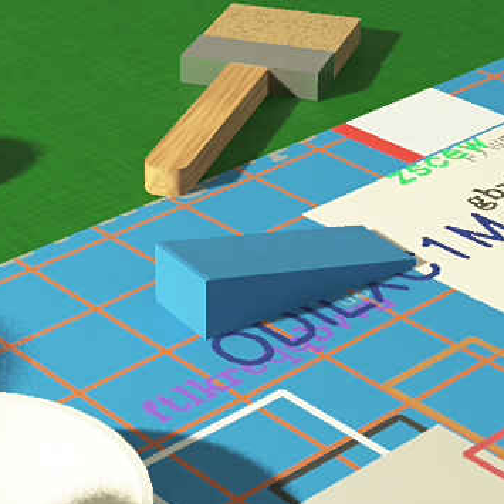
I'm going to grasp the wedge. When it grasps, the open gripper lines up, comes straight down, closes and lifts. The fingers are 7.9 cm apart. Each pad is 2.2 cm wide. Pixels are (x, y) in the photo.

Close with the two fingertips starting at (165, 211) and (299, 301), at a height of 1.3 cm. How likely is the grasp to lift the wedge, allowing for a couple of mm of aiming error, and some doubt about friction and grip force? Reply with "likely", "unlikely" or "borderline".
likely
